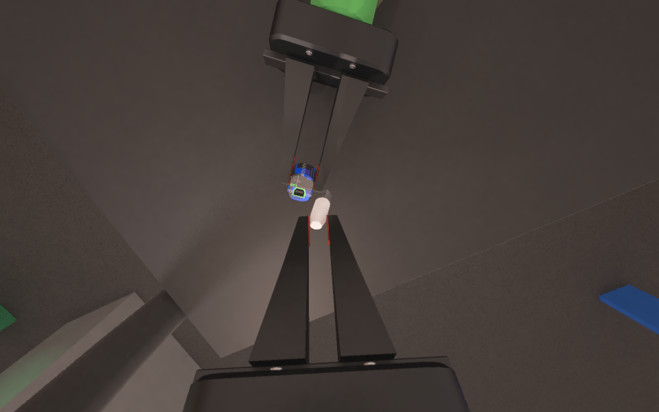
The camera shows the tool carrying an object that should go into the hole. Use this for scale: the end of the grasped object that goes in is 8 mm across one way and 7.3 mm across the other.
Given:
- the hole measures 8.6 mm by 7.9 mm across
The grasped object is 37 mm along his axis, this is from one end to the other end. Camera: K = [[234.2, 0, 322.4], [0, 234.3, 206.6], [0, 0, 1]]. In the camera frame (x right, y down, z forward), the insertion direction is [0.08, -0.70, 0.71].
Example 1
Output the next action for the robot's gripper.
Swing the object's back end 7° to the right, pivoting on its leading end. Roll it 37° clockwise, as seen from its back end. Shift the object 0.0217 m to the left and 0.0050 m further from the camera. Then guide it straight in.
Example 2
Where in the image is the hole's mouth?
(299, 192)
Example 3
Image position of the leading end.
(325, 193)
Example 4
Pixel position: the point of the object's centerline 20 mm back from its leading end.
(320, 209)
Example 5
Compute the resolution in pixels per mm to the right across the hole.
1.2
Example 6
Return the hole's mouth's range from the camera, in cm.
19.7 cm
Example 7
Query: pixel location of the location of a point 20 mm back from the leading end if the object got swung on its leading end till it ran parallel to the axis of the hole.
(323, 210)
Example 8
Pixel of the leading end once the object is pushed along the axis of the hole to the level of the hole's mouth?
(325, 192)
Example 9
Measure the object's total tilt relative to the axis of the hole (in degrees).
7°
